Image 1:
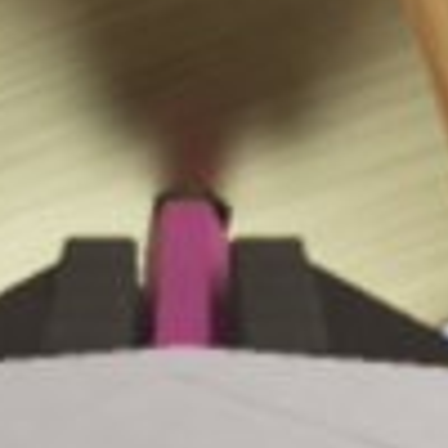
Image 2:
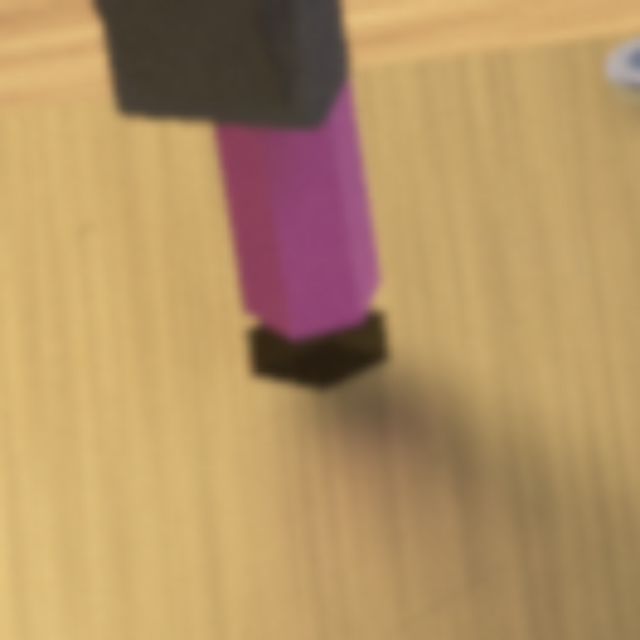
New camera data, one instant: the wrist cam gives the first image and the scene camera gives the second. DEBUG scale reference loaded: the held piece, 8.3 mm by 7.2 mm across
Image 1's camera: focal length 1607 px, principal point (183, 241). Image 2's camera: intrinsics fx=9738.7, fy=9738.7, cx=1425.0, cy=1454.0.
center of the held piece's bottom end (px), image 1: (186, 235)
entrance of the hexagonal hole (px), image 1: (189, 223)
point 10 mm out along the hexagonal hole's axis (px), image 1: (189, 252)
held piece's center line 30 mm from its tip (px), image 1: (183, 337)
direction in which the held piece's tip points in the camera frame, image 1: [0.01, -0.29, 0.96]
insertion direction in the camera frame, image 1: [0.01, -0.29, 0.96]
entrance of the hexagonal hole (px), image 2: (318, 343)
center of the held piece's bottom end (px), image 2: (313, 299)
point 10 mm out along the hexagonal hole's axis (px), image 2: (296, 202)
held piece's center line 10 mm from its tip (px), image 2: (290, 157)
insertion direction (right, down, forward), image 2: [0.05, 0.74, 0.68]
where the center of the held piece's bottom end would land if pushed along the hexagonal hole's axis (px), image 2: (320, 347)
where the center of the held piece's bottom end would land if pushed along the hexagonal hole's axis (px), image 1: (186, 225)
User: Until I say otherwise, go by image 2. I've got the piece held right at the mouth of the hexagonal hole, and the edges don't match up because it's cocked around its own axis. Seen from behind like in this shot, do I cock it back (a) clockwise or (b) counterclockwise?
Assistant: b
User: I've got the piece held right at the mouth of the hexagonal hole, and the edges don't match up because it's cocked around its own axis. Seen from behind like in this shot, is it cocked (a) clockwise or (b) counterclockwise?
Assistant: a
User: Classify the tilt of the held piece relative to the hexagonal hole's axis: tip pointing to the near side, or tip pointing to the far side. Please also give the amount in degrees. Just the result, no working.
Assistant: 0°
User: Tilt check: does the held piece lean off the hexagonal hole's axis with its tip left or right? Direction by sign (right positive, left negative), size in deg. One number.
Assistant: 0
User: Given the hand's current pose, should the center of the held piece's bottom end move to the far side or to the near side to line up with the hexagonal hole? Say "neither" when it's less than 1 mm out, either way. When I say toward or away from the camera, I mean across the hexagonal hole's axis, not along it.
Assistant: neither
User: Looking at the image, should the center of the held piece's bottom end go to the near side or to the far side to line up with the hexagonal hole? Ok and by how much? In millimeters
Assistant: far side, 0.4 mm
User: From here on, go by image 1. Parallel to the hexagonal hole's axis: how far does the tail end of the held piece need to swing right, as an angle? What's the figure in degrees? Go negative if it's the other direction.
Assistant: 0
